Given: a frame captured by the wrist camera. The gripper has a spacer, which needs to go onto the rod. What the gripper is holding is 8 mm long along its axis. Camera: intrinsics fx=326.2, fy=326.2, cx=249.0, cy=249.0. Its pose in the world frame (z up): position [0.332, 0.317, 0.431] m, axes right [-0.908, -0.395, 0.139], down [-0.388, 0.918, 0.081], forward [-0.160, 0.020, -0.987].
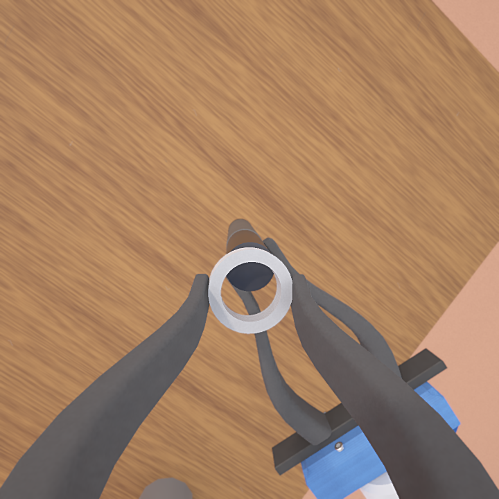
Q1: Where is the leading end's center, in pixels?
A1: x=248, y=287
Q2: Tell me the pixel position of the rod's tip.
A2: x=249, y=267
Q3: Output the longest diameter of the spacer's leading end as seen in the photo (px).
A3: 81
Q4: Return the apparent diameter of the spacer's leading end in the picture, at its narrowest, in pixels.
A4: 78
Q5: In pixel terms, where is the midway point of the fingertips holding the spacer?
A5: x=250, y=287
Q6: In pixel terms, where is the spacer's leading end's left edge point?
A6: x=208, y=288
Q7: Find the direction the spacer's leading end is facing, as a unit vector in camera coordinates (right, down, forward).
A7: [-0.13, -0.11, 0.99]
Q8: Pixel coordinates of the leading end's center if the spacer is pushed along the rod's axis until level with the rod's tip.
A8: x=248, y=286
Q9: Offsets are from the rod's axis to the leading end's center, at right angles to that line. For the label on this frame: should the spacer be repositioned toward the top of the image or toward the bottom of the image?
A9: Top
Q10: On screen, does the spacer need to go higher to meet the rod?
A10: Yes
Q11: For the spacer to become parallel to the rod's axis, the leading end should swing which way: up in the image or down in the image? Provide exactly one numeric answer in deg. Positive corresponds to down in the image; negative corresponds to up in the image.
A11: -2
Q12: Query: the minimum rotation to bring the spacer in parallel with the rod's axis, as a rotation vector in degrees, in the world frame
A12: [-4, 3, 0]
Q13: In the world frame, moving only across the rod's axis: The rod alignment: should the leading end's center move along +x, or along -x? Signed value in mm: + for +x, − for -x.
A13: +2.6
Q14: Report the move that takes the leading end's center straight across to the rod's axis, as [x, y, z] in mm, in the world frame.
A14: [2.6, -7.3, 0.6]
